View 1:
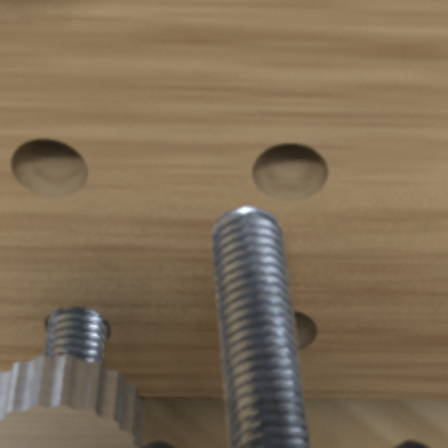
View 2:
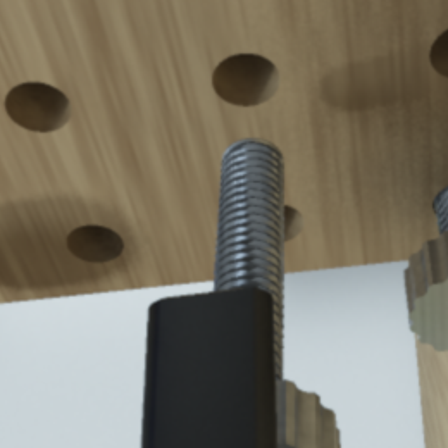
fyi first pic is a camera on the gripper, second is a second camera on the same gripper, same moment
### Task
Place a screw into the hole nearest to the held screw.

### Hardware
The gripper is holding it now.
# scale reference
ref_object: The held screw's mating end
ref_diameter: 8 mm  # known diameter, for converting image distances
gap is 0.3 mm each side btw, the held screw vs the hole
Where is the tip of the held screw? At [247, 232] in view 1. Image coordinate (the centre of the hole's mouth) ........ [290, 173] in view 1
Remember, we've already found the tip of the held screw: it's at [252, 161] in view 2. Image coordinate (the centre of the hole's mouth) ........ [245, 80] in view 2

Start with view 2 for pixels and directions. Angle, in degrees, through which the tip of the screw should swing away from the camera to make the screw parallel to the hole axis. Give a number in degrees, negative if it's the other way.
-5
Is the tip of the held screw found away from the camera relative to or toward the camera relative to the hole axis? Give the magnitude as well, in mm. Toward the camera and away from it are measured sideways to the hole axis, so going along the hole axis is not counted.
away, 5 mm
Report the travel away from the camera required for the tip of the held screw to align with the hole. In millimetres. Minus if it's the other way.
-5
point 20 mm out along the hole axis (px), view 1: [290, 306]
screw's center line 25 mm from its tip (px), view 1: [266, 413]
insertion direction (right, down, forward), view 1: [0.00, -0.83, 0.56]
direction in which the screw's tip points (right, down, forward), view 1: [-0.09, -0.81, 0.57]
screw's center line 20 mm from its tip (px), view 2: [248, 278]
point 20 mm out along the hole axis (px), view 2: [247, 198]
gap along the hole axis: 9 mm
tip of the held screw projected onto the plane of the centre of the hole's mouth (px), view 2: [252, 108]
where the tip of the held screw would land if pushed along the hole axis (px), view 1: [248, 172]
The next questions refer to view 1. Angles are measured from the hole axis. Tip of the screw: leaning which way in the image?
Left
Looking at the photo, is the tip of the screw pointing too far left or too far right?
It's pointing too far left.
